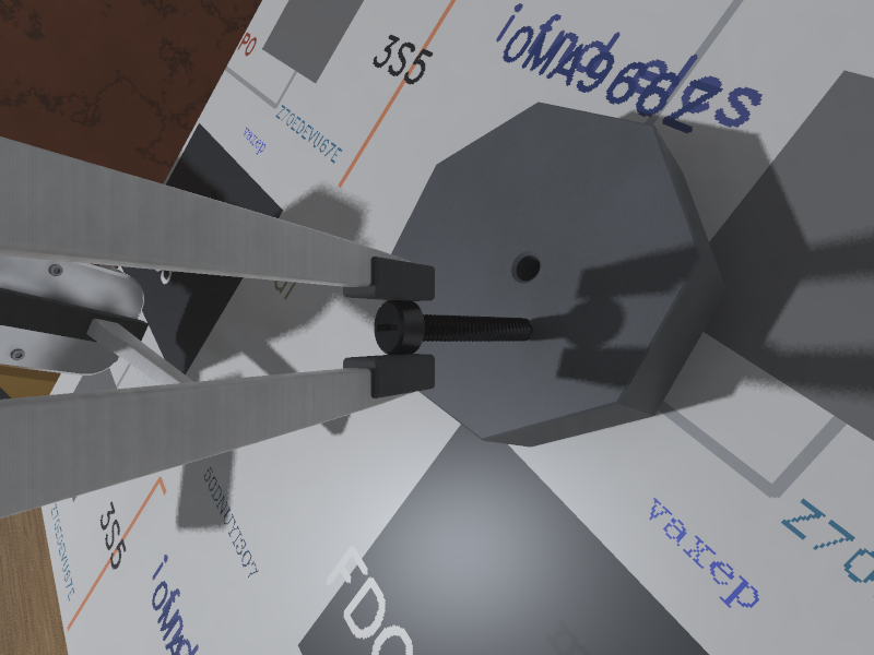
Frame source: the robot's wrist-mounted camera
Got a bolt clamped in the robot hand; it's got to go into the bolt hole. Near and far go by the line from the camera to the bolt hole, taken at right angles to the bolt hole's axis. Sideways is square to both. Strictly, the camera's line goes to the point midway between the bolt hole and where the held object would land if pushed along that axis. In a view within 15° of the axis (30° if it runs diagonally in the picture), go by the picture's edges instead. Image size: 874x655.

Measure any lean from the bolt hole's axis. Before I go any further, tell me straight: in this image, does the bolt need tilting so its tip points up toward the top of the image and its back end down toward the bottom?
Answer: No
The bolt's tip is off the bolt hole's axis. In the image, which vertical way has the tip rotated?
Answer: Up
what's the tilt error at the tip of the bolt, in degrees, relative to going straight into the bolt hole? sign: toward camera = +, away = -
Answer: +7°
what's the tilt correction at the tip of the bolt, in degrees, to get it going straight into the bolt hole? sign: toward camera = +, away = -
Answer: -7°
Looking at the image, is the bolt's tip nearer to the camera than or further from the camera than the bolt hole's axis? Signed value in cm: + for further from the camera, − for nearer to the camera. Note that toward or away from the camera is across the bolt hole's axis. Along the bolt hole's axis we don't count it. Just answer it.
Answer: -1.1
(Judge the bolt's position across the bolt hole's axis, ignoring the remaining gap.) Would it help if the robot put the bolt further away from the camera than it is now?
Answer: Yes
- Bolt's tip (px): (525, 329)
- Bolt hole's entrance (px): (526, 267)
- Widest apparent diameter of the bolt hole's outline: 27 px
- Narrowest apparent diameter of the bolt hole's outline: 22 px
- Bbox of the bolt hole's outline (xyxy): [514, 254, 538, 279]
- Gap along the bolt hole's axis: 0.2 cm
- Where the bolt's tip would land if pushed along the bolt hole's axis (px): (529, 331)
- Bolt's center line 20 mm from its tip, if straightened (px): (481, 309)
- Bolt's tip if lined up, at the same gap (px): (522, 264)
